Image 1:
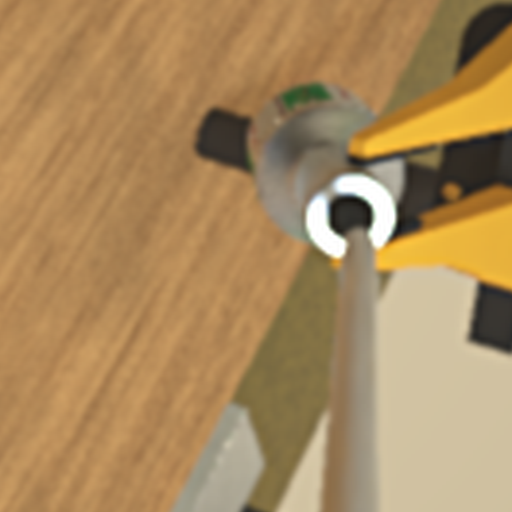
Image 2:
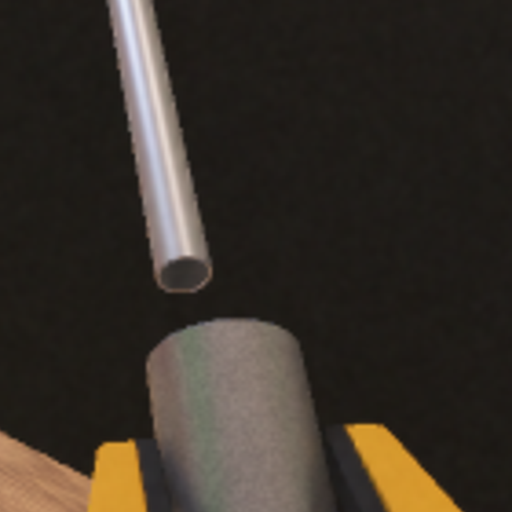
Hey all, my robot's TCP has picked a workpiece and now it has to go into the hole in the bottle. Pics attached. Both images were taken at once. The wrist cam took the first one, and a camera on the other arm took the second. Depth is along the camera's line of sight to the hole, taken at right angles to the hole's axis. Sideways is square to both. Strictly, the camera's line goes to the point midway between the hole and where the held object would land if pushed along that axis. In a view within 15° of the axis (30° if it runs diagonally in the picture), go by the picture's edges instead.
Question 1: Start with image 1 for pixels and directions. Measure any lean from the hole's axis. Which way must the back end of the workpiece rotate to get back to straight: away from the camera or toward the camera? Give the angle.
Away from the camera, 4°
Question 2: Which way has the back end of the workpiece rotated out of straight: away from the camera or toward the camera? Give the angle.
Toward the camera, 4°
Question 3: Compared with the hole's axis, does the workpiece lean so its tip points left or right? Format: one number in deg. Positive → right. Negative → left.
+8
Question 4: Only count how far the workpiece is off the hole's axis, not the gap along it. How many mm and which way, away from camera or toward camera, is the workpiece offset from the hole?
2.9 mm away from the camera.
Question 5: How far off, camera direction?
2.9 mm too far from the camera.
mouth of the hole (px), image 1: (350, 217)
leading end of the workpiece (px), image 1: (359, 245)
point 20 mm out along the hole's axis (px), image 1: (365, 244)
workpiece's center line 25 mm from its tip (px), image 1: (358, 283)
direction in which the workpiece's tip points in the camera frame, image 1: [0.20, -0.21, 0.96]
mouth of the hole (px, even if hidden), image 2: (222, 356)
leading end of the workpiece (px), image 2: (184, 274)
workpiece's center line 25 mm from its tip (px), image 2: (155, 129)
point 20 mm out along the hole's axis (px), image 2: (196, 207)
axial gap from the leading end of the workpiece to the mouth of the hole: 1.02 cm
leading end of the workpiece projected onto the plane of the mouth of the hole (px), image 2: (196, 354)
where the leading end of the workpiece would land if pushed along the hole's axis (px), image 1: (352, 231)
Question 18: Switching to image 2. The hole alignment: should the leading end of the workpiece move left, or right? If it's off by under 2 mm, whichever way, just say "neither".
right
